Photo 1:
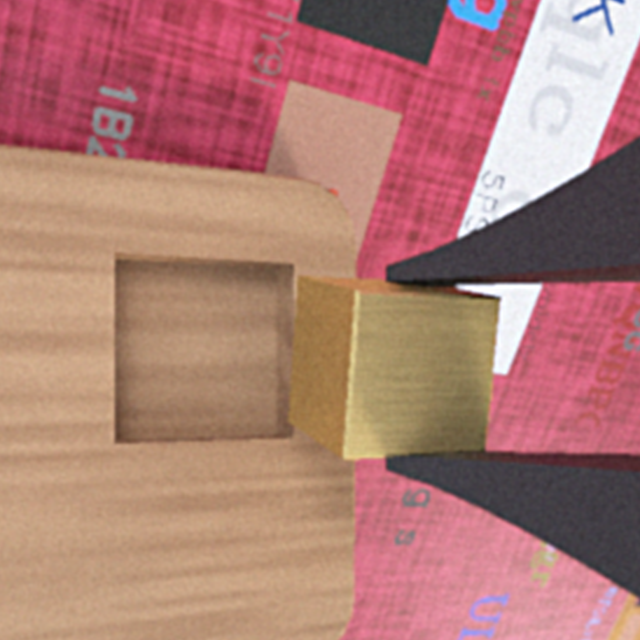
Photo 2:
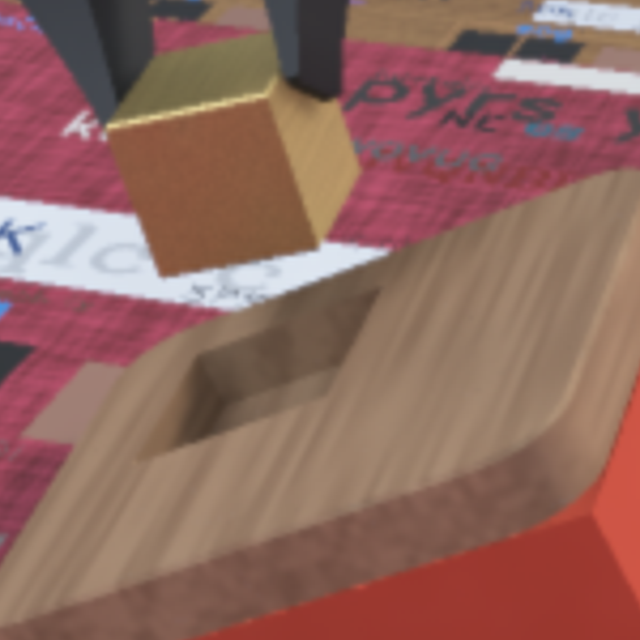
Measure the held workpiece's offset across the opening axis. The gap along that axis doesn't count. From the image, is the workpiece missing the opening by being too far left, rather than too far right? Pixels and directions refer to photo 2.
No

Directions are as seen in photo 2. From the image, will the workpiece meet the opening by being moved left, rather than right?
Yes

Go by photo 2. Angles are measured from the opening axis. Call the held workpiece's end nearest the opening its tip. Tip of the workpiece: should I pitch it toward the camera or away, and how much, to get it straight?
Toward, 5°

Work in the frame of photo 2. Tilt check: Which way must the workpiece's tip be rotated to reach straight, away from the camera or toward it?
The tip must be rotated 5° toward the camera.

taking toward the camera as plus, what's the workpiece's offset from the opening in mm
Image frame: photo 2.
-19.3 mm

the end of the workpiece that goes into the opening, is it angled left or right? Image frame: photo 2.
left

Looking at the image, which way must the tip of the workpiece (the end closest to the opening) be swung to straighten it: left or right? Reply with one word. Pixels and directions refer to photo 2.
right

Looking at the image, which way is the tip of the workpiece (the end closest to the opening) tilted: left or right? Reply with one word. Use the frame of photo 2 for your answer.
left
